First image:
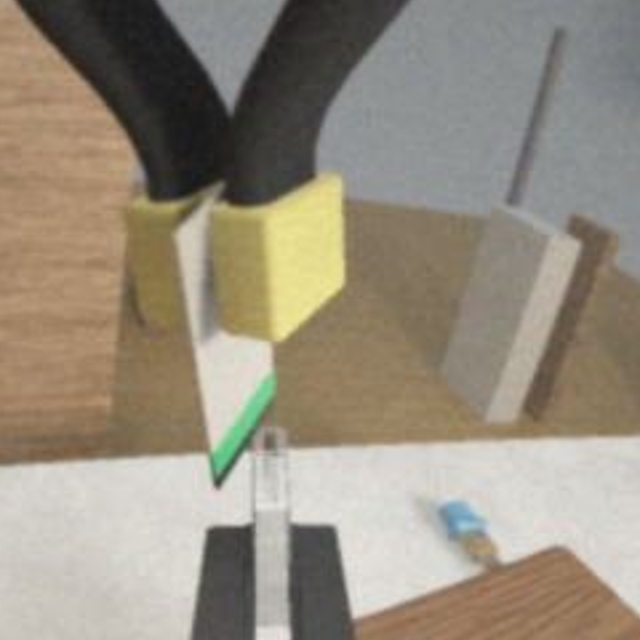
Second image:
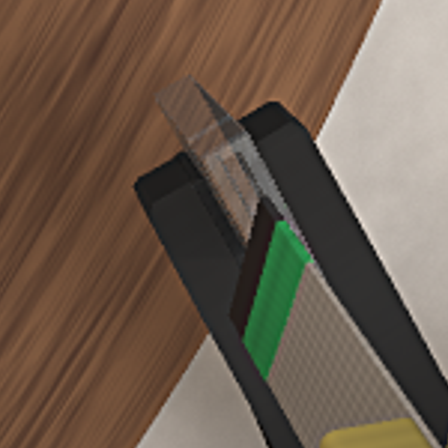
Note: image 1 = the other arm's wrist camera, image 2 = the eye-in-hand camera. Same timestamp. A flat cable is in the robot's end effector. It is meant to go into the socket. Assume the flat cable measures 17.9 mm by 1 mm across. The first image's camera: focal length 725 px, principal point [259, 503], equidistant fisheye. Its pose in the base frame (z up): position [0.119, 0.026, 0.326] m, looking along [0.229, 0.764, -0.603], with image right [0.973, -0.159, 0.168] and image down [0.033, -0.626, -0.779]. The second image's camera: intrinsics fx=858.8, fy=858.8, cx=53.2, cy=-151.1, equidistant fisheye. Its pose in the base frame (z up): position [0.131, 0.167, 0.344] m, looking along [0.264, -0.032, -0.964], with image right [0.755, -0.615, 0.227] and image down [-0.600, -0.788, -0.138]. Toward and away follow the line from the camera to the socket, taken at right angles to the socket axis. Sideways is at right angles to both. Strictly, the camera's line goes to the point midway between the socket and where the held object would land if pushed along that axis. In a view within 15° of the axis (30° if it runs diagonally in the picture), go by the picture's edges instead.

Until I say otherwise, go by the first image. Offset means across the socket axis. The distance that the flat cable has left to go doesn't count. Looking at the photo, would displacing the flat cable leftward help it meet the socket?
No
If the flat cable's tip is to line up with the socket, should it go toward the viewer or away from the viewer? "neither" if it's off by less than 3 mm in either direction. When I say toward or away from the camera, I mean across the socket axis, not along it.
neither
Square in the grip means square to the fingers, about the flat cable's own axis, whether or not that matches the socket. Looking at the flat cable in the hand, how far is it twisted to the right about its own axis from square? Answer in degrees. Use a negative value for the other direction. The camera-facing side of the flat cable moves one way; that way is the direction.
-2
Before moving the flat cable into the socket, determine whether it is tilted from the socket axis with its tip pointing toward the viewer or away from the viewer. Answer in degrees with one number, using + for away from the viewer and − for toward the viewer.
21
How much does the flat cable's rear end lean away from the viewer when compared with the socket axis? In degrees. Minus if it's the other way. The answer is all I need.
-21
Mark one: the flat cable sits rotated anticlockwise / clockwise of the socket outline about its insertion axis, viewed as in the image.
clockwise
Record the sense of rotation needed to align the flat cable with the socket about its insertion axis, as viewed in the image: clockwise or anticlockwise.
anticlockwise
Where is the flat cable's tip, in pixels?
[245, 445]
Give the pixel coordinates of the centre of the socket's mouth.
[270, 464]
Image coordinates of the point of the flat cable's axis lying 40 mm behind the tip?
[226, 251]
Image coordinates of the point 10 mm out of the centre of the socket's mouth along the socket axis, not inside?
[269, 411]
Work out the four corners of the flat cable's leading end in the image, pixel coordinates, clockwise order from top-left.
[269, 404], [274, 406], [219, 491], [213, 488]
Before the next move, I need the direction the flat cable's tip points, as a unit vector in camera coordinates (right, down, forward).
[0.04, 0.49, 0.87]
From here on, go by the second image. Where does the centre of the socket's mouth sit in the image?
[267, 224]
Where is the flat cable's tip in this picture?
[247, 259]
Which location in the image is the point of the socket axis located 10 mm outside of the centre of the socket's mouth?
[298, 262]
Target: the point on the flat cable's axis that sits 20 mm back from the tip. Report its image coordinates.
[334, 400]
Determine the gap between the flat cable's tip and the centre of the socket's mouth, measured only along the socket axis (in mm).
3.9 mm
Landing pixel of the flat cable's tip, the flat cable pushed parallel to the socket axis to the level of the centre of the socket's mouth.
[237, 244]
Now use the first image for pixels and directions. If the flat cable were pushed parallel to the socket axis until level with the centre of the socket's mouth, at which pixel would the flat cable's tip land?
[245, 465]
